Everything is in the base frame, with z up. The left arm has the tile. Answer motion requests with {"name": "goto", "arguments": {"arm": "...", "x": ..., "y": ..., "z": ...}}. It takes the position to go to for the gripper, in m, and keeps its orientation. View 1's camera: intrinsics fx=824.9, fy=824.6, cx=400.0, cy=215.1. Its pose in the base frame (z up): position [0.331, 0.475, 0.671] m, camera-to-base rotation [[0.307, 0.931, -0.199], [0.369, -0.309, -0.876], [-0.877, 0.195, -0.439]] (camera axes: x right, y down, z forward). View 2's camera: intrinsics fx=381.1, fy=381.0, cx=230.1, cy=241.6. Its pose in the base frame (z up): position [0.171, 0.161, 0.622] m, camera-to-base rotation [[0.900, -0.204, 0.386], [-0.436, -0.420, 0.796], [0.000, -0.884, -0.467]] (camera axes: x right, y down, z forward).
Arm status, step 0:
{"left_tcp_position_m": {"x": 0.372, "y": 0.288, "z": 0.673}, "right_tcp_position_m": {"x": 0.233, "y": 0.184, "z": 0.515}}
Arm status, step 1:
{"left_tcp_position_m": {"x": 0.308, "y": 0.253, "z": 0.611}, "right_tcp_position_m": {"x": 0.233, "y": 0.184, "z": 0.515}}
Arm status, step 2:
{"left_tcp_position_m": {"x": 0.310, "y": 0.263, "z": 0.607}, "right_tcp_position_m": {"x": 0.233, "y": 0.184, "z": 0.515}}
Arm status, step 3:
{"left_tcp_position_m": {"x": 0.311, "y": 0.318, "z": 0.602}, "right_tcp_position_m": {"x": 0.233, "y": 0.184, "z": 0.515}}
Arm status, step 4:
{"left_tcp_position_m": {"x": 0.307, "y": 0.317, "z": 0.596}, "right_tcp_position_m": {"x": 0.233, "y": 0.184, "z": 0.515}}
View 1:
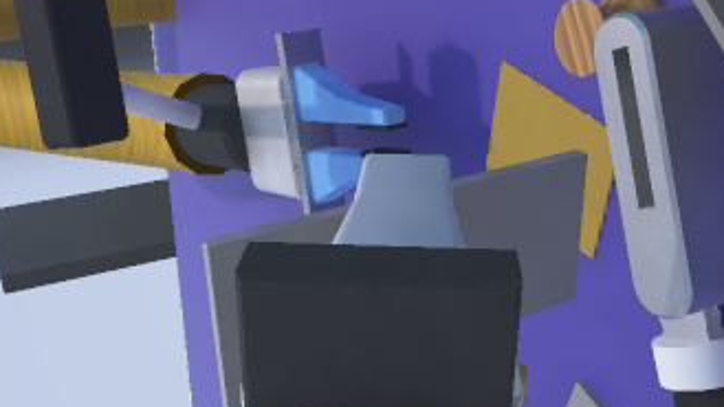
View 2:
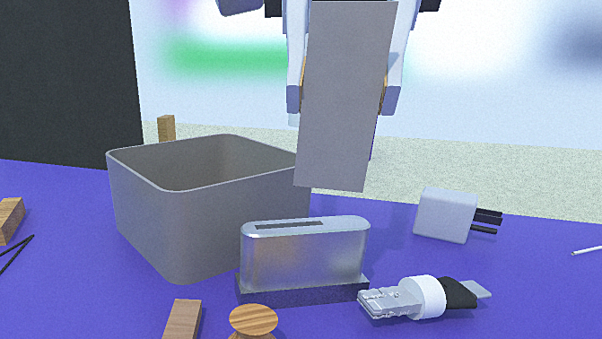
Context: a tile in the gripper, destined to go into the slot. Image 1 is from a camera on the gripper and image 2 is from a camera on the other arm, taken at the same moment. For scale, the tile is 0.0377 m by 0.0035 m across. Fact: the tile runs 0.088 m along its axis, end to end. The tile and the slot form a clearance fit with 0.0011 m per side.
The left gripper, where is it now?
{"x": 0.307, "y": 0.317, "z": 0.596}
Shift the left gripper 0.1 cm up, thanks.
{"name": "goto", "arguments": {"arm": "left", "x": 0.307, "y": 0.317, "z": 0.597}}
